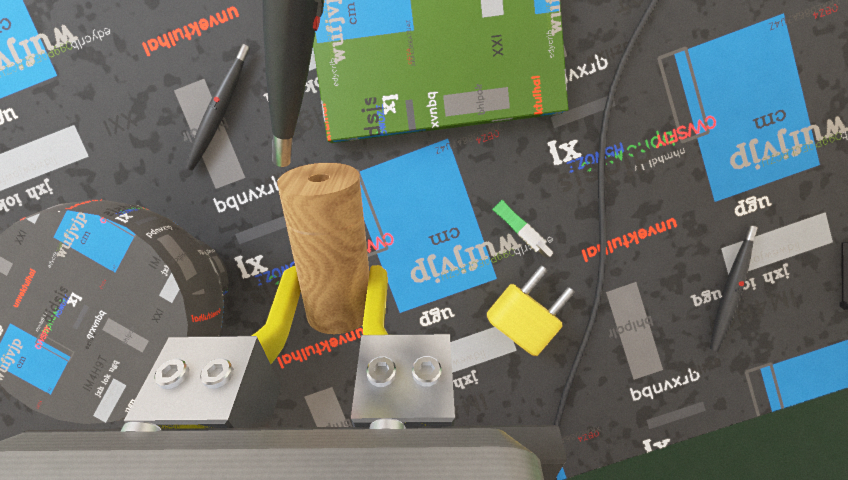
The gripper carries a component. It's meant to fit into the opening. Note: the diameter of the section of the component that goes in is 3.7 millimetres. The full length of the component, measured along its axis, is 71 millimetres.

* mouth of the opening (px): [319, 177]
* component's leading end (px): [281, 160]
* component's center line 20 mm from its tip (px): [286, 76]
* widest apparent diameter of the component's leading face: 19 px
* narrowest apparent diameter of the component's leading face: 12 px
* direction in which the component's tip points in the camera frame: [-0.31, 0.59, 0.75]
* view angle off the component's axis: 47 degrees
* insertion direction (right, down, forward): [0.01, 0.85, 0.53]
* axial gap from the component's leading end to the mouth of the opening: 4 mm
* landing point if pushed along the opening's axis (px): [284, 176]
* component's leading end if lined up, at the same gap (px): [316, 161]
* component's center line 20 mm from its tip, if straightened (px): [260, 57]
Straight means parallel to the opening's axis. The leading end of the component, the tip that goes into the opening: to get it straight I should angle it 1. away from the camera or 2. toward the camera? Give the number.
2
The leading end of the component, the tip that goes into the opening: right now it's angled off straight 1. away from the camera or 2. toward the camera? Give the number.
1
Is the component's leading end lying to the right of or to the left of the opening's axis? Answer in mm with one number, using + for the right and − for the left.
-7
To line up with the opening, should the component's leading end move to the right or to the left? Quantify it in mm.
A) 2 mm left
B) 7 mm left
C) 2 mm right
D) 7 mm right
D
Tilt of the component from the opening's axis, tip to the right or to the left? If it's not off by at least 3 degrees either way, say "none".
left
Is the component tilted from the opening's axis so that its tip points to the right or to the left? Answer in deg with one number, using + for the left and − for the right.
12
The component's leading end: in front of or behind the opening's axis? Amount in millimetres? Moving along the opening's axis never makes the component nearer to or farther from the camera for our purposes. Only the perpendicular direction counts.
3 mm behind
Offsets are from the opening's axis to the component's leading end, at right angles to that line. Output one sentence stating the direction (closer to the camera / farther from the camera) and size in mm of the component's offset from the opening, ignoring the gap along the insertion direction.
The component is 3 mm farther from the camera.
